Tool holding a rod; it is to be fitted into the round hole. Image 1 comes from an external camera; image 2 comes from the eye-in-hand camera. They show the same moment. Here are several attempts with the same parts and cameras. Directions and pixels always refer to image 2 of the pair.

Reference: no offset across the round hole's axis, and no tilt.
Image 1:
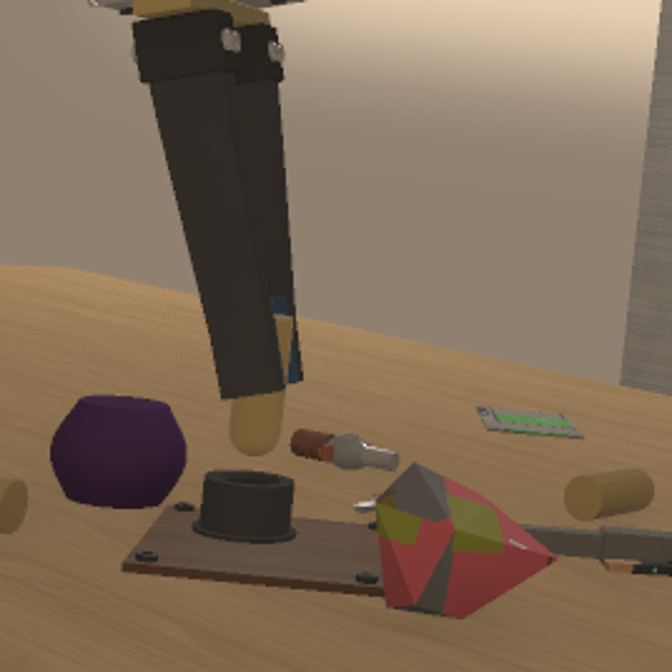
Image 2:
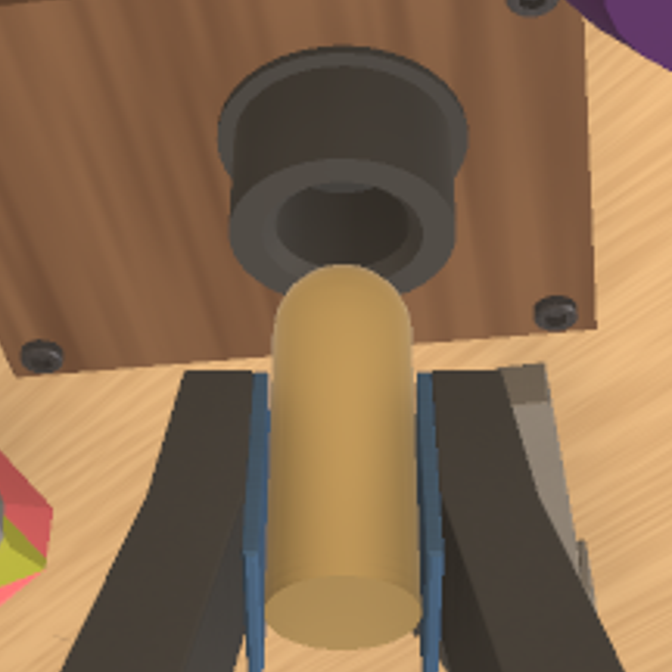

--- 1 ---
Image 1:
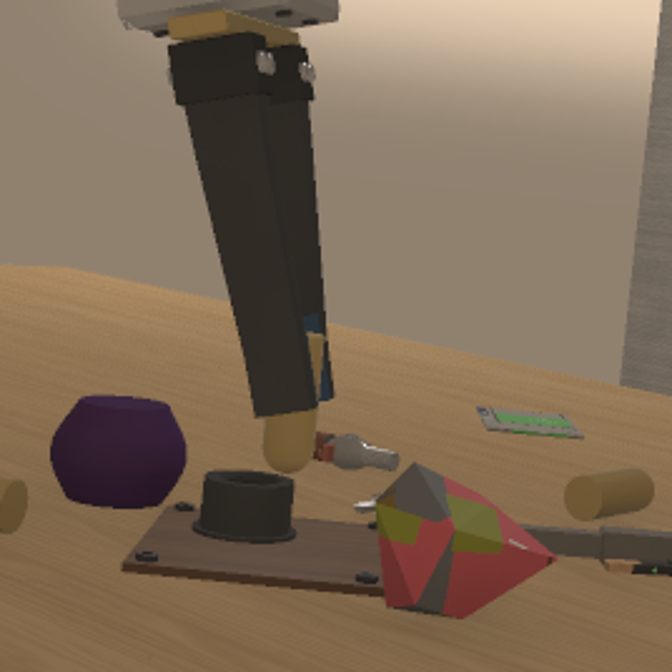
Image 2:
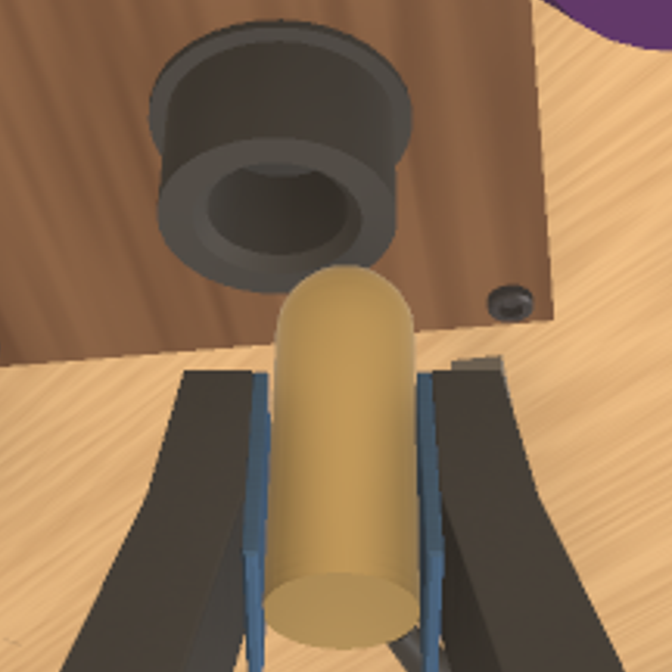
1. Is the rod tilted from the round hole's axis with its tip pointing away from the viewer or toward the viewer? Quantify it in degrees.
away, 1°
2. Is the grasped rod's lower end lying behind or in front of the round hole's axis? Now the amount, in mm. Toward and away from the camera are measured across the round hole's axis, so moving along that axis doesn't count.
behind, 9 mm
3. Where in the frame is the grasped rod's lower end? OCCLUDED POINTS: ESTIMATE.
[346, 282]

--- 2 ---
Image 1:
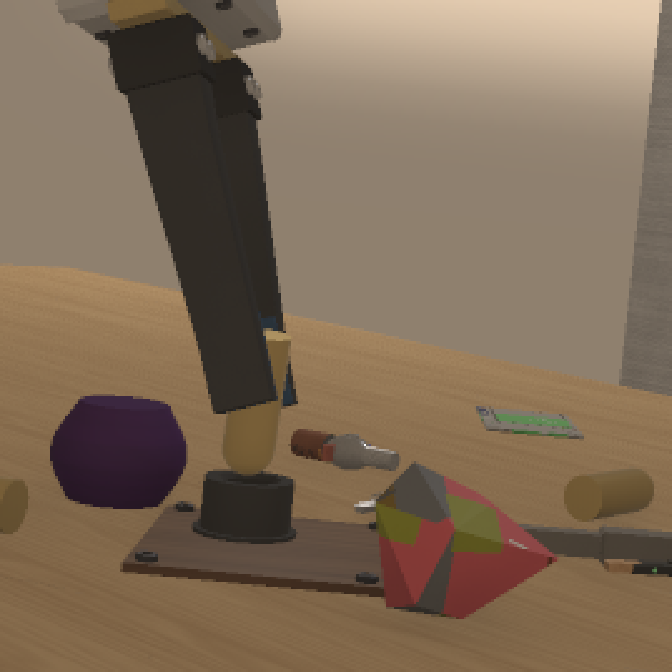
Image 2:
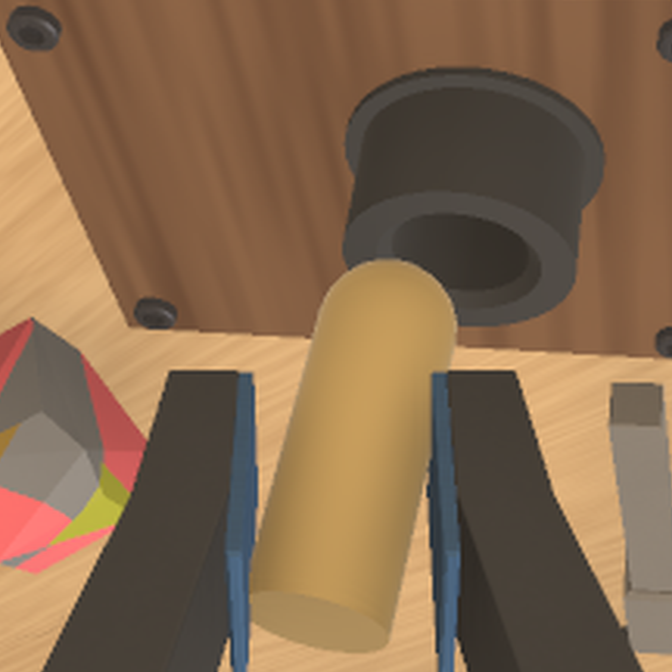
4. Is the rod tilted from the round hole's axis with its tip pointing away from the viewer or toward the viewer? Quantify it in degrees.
toward, 3°
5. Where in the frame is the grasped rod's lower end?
[401, 271]

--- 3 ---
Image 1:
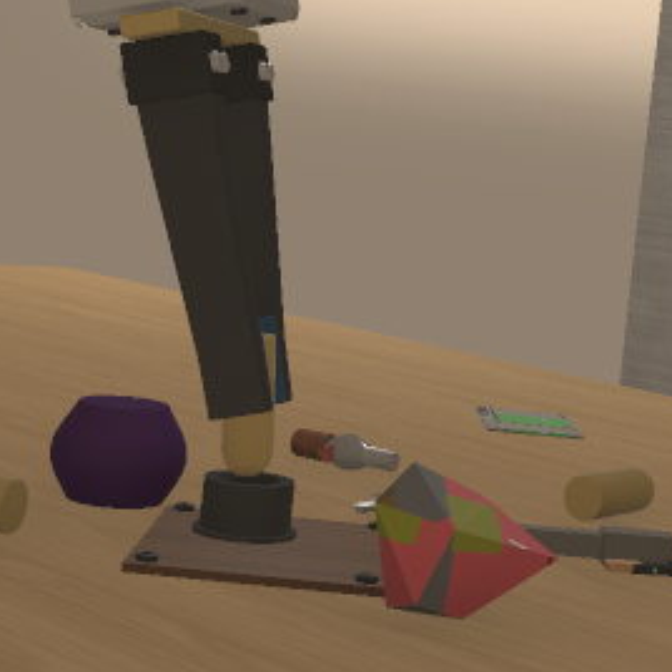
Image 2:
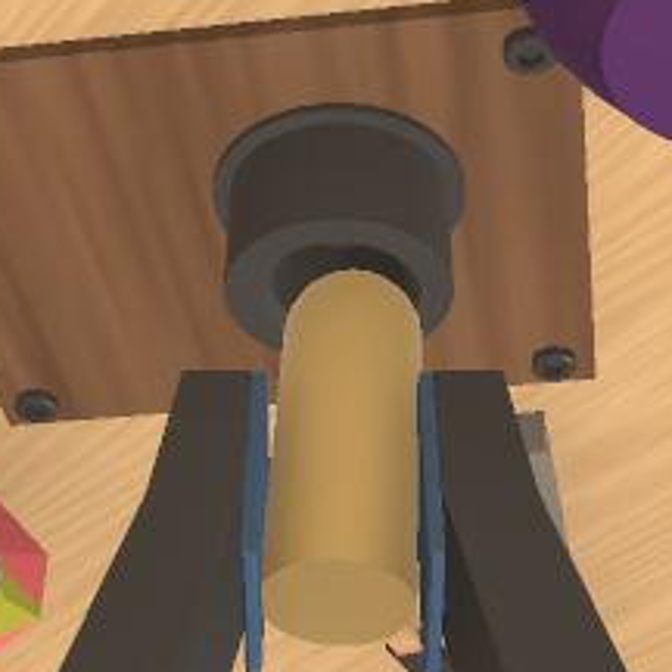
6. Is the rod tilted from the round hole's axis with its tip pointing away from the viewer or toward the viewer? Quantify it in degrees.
away, 5°
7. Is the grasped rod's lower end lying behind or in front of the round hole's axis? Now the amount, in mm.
in front, 1 mm
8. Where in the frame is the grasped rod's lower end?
[355, 289]

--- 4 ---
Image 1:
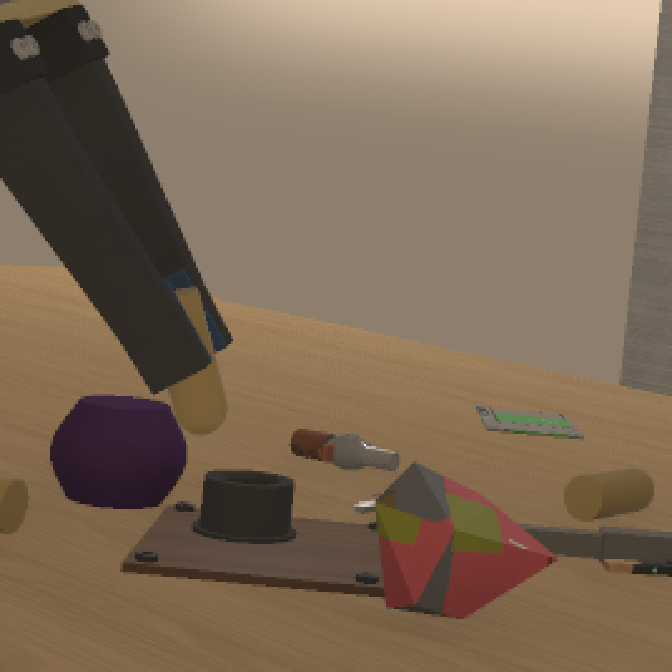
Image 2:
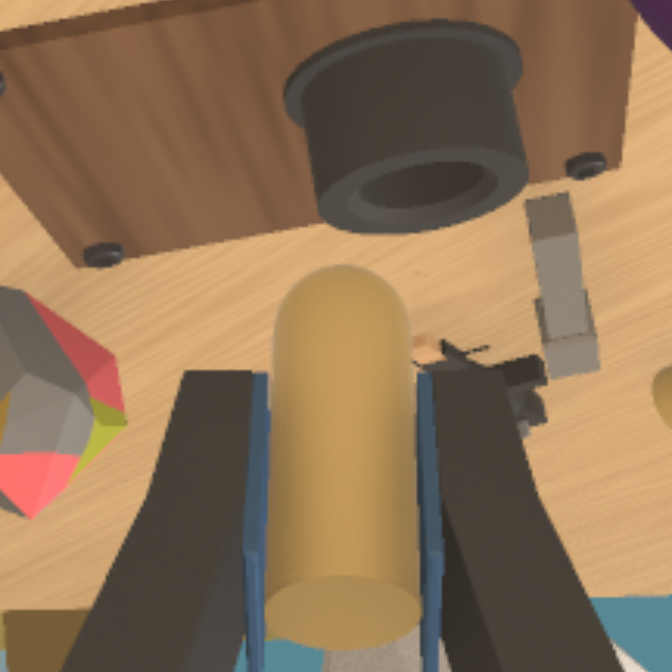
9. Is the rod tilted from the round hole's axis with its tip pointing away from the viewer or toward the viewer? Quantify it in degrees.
away, 20°
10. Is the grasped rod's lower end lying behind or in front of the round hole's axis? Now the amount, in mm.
in front, 12 mm
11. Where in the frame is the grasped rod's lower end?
[342, 280]
